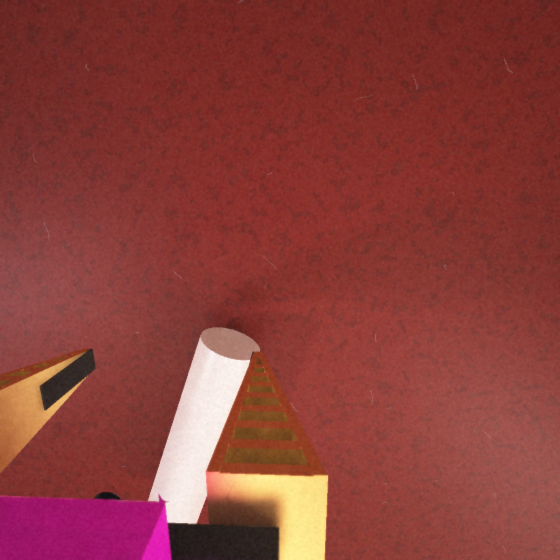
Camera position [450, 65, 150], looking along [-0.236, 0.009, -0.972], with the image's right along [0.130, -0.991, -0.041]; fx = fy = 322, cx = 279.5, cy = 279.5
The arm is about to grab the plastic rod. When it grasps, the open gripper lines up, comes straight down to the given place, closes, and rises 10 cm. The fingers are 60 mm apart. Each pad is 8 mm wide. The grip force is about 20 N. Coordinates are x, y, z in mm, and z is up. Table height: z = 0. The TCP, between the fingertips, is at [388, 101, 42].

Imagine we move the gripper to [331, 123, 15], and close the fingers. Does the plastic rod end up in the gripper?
No

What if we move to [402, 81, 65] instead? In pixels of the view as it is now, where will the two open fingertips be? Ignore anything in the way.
[113, 360] and [316, 364]

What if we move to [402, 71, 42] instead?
[177, 335] and [341, 337]
